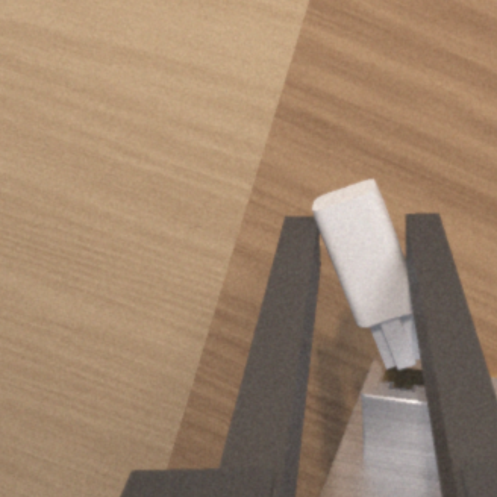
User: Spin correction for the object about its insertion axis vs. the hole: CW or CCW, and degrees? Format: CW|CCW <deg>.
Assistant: CW 14

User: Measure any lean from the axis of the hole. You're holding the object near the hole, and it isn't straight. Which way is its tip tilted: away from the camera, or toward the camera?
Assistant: toward

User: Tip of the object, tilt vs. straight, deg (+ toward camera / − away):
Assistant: 4°

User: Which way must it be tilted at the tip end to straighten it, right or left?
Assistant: left
